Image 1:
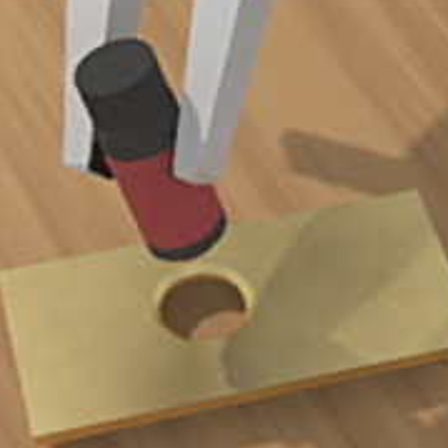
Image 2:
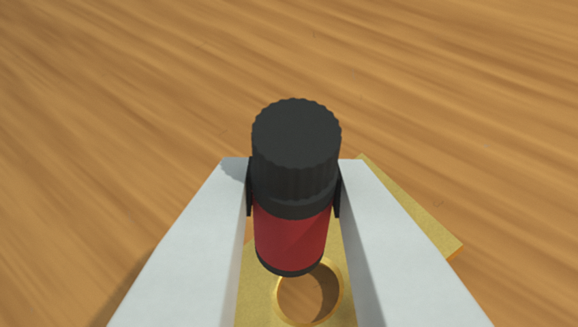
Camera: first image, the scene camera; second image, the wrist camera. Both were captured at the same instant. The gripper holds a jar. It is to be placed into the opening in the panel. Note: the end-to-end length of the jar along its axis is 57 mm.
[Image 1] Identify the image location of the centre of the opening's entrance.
(202, 302)

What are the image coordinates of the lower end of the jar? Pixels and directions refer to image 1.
(189, 236)

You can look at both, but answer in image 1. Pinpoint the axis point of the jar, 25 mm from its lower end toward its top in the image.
(157, 164)

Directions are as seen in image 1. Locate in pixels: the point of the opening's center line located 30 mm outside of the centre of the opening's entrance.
(201, 225)

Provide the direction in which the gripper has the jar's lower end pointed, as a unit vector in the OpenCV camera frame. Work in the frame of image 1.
[0.27, 0.77, 0.58]

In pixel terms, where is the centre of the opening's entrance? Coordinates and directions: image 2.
(306, 289)

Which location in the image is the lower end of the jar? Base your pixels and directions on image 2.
(289, 247)

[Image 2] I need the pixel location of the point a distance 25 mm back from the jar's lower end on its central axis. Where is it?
(292, 206)

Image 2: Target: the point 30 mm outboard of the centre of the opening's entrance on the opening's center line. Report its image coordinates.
(279, 253)

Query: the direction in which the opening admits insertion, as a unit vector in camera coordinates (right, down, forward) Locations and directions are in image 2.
[0.29, 0.54, 0.79]

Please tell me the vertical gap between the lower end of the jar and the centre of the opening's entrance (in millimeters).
27.6

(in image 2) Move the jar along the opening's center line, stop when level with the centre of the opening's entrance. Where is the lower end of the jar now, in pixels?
(312, 281)

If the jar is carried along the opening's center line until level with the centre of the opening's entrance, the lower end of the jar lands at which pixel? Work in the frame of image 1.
(190, 307)

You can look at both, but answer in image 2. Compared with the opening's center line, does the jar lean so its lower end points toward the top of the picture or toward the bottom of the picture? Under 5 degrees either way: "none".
none

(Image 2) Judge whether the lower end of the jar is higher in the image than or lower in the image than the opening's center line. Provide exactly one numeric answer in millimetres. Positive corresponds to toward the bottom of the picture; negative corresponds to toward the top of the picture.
-2.5

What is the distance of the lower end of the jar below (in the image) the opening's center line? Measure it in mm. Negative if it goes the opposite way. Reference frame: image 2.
-2.5

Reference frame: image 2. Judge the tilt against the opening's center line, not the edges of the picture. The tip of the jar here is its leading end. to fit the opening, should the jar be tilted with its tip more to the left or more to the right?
right

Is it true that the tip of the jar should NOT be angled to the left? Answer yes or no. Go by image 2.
yes

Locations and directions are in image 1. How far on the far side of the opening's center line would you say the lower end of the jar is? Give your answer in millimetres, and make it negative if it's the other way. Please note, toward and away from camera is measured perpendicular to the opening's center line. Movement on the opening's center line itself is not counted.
-1.5
